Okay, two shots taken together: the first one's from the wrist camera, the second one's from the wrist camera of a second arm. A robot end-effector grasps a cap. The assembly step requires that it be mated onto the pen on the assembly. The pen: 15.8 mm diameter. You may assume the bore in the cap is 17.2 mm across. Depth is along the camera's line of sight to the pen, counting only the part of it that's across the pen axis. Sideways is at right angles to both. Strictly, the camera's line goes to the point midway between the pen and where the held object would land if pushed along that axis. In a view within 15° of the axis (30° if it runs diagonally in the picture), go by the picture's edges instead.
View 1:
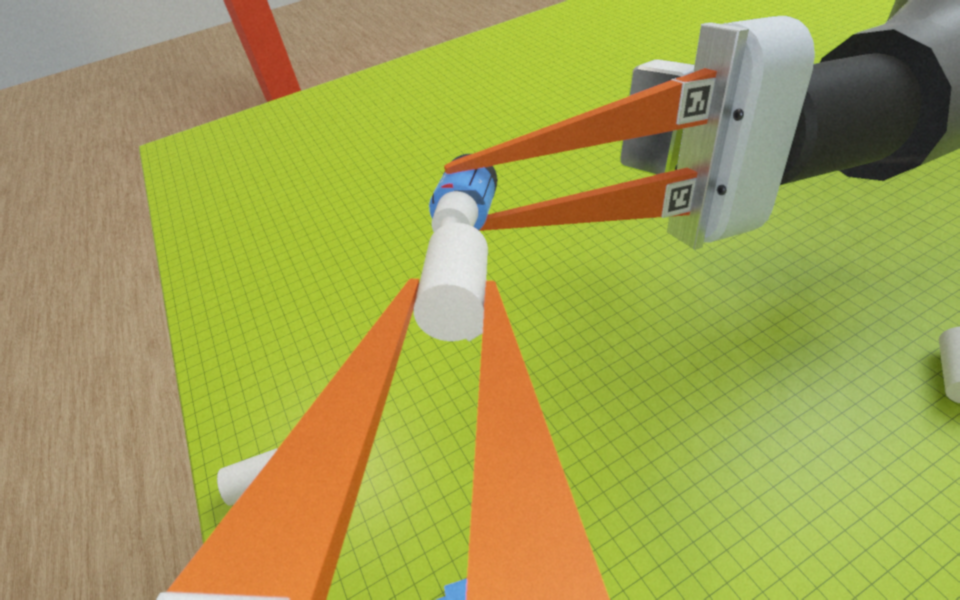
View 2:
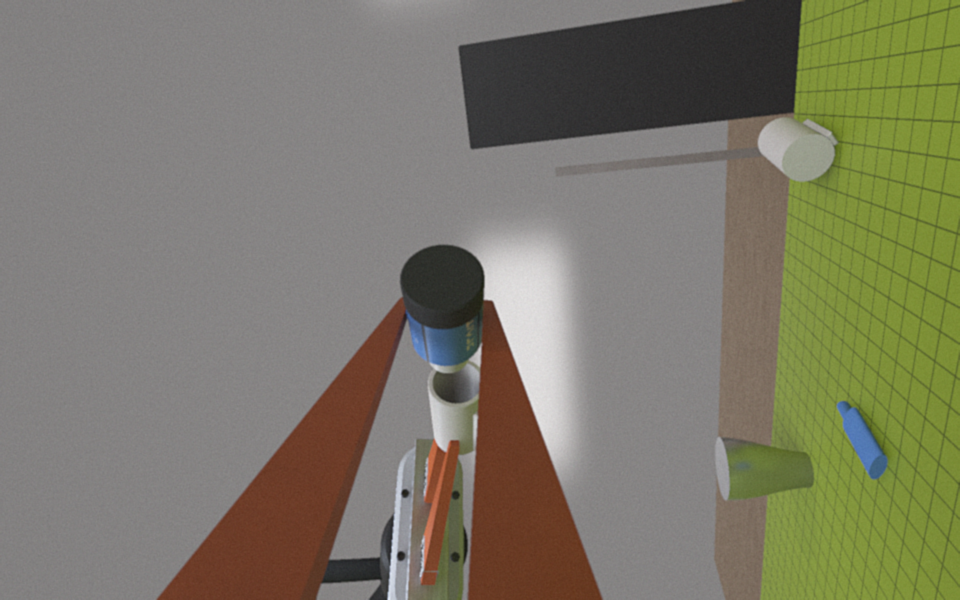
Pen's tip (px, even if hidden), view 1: [446, 237]
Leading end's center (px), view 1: [458, 249]
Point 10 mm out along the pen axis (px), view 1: [440, 251]
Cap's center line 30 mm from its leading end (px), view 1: [451, 298]
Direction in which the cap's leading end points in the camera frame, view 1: [0.04, -0.58, 0.81]
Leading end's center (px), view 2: [456, 382]
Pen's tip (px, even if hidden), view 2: [449, 365]
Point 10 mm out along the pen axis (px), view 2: [450, 377]
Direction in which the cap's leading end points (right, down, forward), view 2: [0.00, -0.64, -0.76]
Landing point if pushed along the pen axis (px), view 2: [456, 377]
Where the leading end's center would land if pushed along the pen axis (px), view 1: [459, 244]
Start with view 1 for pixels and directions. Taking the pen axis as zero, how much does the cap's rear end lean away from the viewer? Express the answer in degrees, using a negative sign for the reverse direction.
-2
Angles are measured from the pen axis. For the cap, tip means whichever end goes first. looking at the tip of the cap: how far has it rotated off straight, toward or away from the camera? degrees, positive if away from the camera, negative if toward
+2°
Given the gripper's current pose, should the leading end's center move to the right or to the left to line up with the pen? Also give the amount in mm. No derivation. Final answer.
Left, 5.3 mm
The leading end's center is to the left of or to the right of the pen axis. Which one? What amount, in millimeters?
Right, 5.3 mm
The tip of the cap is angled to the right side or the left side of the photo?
It is angled to the left side.
